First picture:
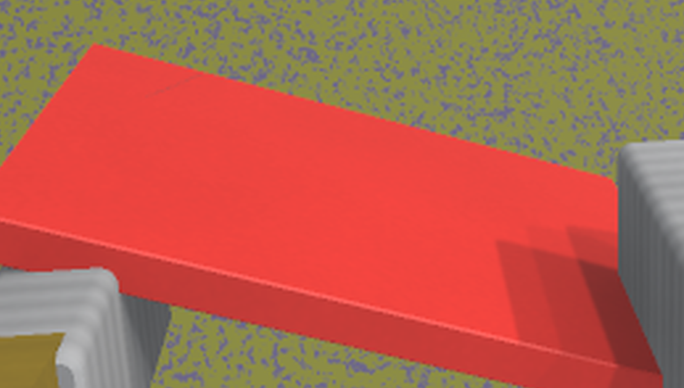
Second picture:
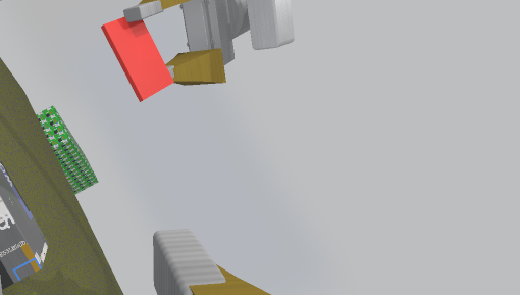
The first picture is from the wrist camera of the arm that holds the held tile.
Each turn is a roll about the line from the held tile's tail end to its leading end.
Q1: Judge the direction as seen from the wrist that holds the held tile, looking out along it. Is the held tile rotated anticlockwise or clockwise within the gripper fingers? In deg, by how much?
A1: clockwise, 19°
